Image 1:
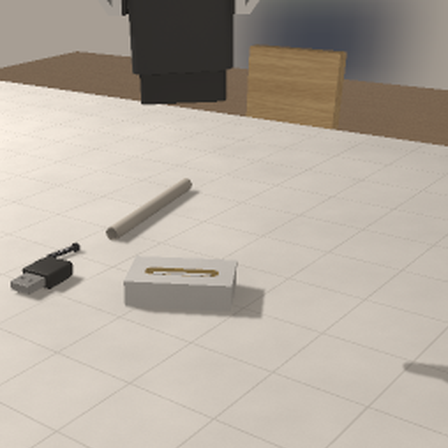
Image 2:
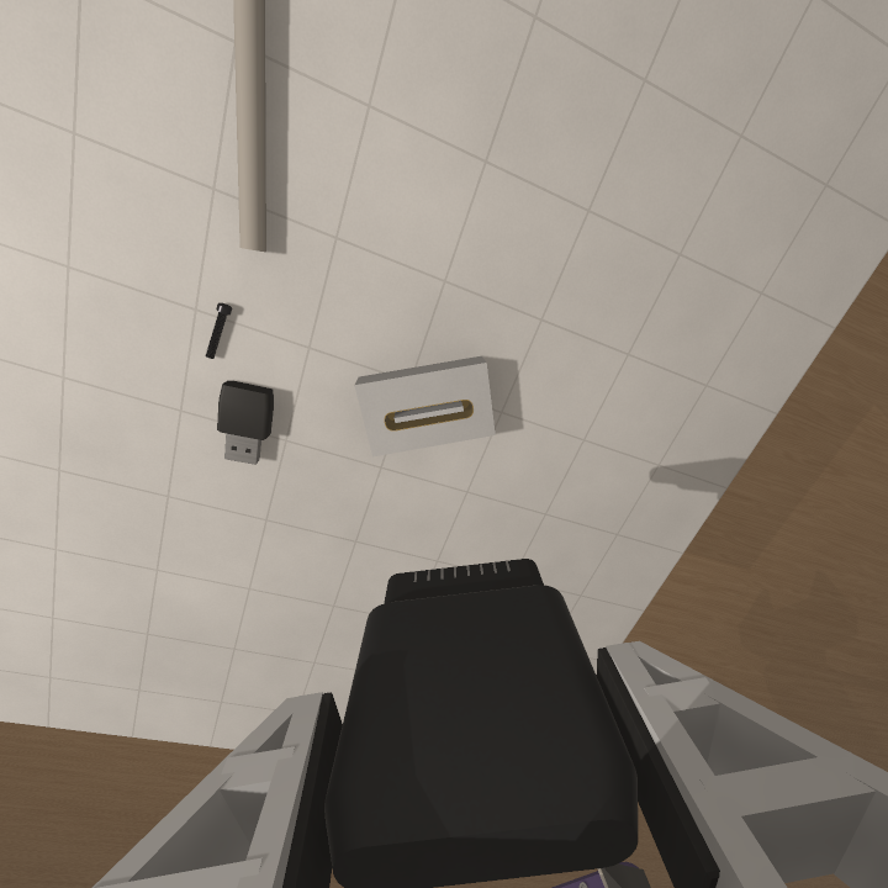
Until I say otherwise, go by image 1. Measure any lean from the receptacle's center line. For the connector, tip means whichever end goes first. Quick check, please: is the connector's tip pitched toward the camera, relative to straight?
Yes

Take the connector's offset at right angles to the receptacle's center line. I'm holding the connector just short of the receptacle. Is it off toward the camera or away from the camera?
It's off toward the camera.

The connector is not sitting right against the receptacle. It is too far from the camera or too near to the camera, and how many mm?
Too near to the camera, by 13 mm.

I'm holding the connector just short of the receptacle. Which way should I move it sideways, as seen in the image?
Left.

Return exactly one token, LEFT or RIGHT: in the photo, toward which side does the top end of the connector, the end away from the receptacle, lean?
LEFT

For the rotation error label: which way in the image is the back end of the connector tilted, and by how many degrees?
Left, 2°

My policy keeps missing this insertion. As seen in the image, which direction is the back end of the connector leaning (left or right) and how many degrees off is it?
Left, 2 degrees
